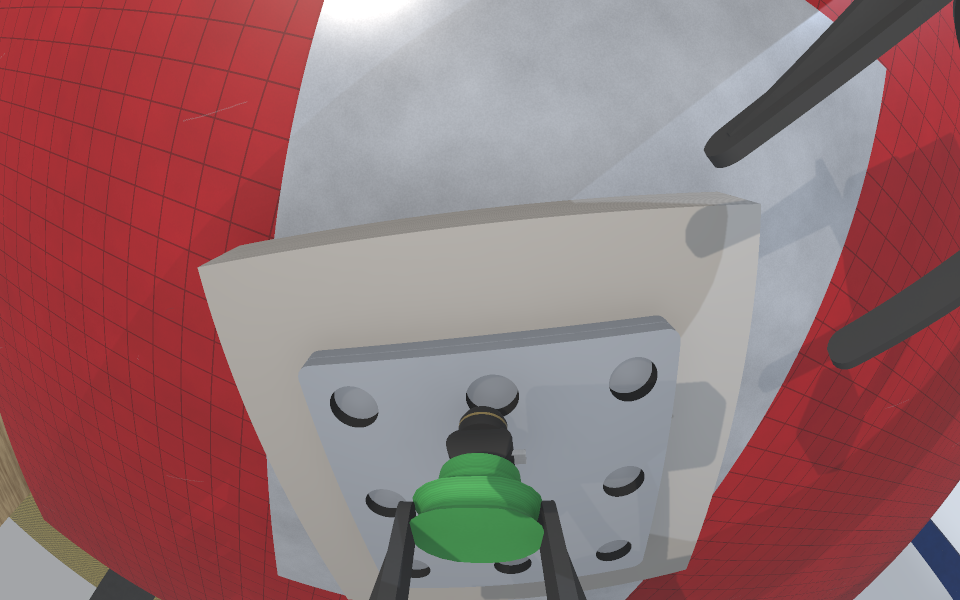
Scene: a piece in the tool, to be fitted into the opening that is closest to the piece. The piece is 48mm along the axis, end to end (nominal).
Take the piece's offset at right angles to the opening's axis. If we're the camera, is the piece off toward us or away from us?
away from us

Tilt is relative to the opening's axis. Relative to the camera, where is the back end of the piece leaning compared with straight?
Away from the camera

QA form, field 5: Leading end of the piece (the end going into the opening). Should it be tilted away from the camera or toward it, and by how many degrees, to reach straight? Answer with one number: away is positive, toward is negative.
10°

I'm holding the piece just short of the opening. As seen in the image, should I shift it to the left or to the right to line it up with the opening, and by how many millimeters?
To the right, 3 mm

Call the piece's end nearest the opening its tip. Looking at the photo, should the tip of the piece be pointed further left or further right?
It should be pointed further left.

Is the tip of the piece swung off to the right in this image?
Yes.
